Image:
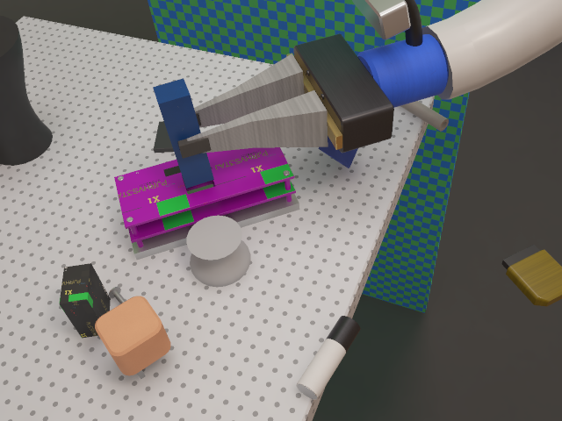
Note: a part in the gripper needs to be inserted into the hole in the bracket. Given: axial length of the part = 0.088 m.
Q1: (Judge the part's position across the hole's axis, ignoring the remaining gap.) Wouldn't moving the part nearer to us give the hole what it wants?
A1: No
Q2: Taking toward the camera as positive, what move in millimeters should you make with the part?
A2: -2.8 mm
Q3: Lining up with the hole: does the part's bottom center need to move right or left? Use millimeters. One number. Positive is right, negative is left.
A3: -0.2
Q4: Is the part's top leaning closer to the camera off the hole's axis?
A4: no
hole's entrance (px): [198, 180]
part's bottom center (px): [197, 175]
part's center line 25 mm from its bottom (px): [190, 153]
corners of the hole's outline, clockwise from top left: [181, 175], [208, 167], [215, 186], [187, 194]
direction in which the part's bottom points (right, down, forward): [0.13, 0.69, 0.71]
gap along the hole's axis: 10.0 mm
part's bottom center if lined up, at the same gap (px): [196, 172]
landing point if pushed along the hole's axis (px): [199, 182]
